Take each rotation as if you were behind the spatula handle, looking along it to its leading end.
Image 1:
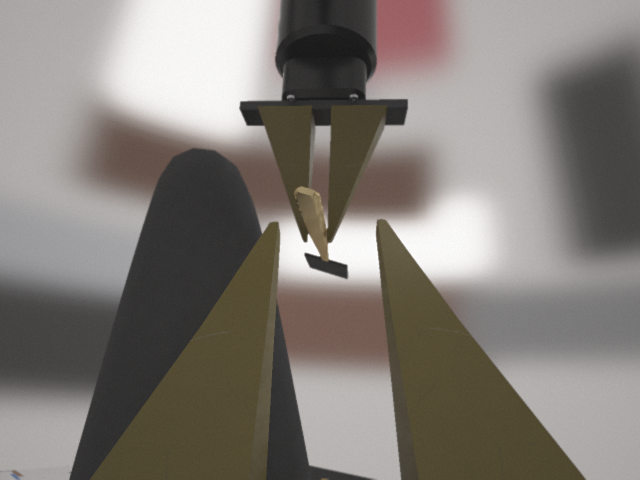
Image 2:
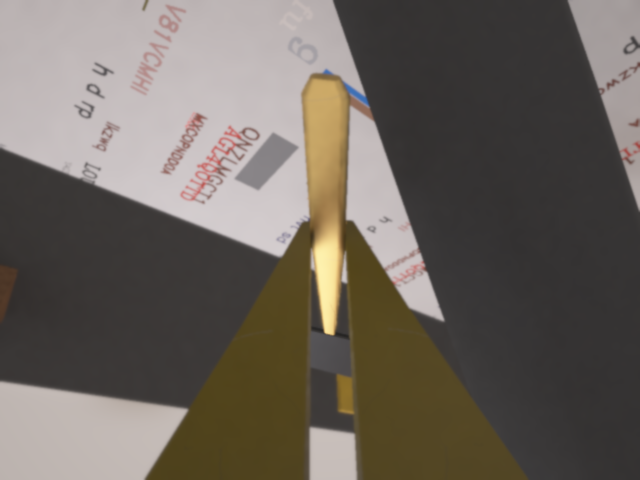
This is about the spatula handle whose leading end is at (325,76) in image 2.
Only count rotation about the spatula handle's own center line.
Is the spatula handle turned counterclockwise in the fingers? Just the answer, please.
Yes

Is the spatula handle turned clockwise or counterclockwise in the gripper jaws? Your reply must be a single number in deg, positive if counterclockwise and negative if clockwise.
16
